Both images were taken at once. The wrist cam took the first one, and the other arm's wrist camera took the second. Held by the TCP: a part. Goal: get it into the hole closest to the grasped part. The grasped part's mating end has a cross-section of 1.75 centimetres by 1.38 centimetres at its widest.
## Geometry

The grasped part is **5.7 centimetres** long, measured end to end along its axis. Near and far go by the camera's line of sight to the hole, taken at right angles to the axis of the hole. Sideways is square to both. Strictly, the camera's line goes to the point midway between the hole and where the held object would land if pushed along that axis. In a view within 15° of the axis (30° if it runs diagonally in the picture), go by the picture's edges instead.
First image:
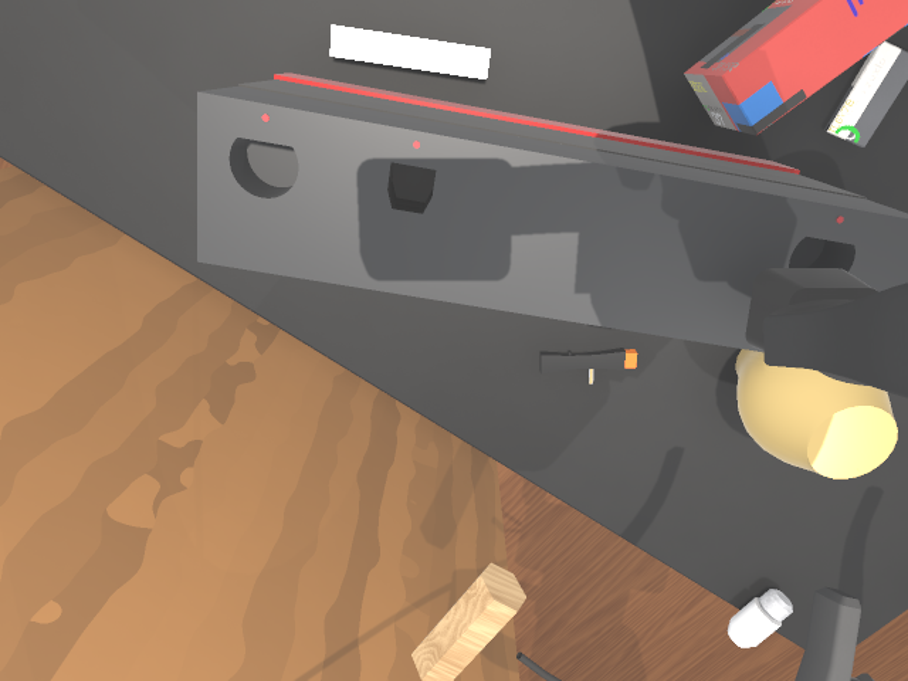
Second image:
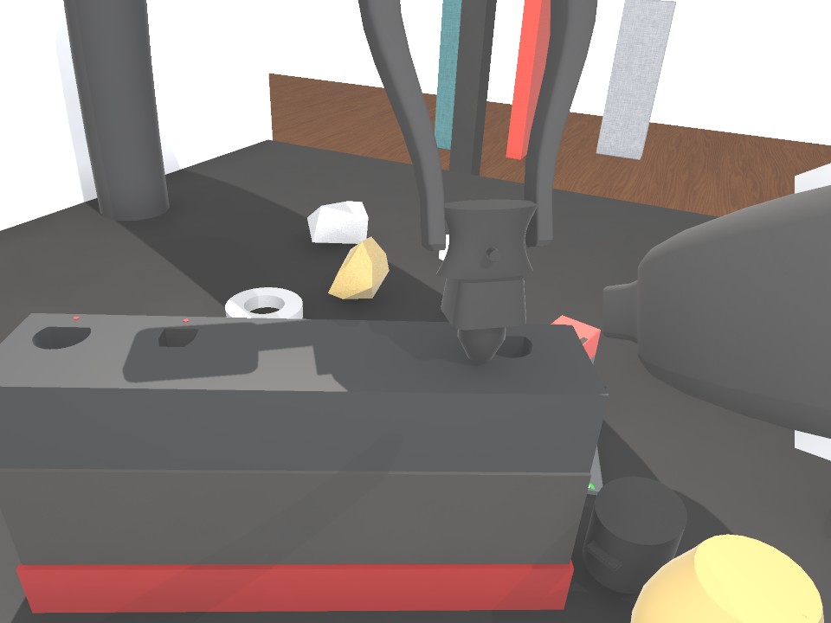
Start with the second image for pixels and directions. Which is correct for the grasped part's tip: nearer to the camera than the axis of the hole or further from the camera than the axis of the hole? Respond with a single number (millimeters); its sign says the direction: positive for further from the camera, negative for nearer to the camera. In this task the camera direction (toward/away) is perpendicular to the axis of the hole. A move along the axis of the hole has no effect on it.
-15
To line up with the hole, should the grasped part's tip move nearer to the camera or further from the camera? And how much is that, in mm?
15 mm further
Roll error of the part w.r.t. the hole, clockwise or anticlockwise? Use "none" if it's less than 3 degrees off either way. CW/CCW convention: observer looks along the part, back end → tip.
anticlockwise
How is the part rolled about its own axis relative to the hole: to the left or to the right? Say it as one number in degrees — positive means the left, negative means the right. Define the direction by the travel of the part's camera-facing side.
-9.7
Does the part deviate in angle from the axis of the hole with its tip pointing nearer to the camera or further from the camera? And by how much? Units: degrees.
5.6 degrees nearer
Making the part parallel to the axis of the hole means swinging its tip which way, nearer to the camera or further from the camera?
further
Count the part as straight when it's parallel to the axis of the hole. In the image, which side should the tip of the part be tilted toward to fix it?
Left
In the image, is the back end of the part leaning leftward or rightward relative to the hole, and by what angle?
Leftward, 2.9°
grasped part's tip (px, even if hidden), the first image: (769, 294)
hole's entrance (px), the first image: (821, 259)
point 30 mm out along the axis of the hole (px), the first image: (883, 293)
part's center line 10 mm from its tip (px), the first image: (785, 302)
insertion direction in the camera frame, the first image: [0.00, -0.42, 0.91]
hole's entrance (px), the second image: (507, 344)
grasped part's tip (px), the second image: (480, 356)
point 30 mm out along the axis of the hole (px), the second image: (517, 275)
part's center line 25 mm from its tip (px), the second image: (483, 293)
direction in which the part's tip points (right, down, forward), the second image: [-0.02, 0.92, 0.39]
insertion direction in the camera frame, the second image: [-0.05, 0.87, 0.48]
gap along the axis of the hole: 2 mm
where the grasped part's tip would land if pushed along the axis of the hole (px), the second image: (479, 361)
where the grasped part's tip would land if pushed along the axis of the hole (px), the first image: (765, 292)
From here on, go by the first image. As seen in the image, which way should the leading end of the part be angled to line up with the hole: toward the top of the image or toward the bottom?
top
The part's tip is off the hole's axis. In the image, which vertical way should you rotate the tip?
Up
